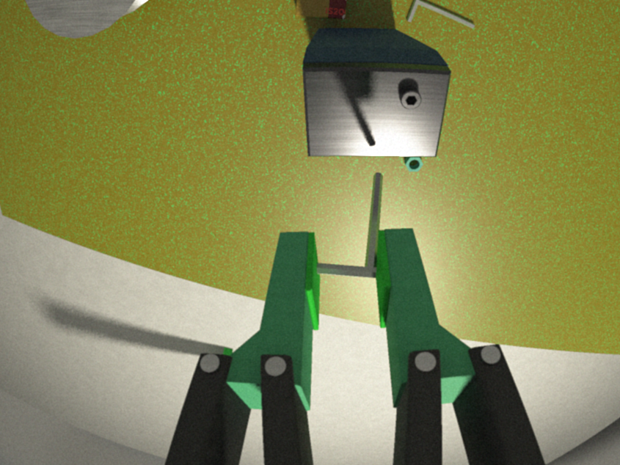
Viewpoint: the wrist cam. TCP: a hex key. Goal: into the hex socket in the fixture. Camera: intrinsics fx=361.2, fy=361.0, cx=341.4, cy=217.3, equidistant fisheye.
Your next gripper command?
Swing the hex key's tail end 8° right, pivoting on its tip. Shift the hex key 18.7 mm right and 25.3 mm toward the camera. Then push it straight in.
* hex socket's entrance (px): (411, 100)
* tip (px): (378, 175)
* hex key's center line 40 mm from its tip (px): (371, 256)
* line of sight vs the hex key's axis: 39°
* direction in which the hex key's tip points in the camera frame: [0.12, -0.71, 0.69]
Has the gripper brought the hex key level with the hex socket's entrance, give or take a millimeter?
no
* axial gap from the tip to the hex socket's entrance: 5.7 mm
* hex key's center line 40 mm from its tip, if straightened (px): (389, 255)
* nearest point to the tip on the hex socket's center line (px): (414, 107)
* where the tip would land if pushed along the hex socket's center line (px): (376, 166)
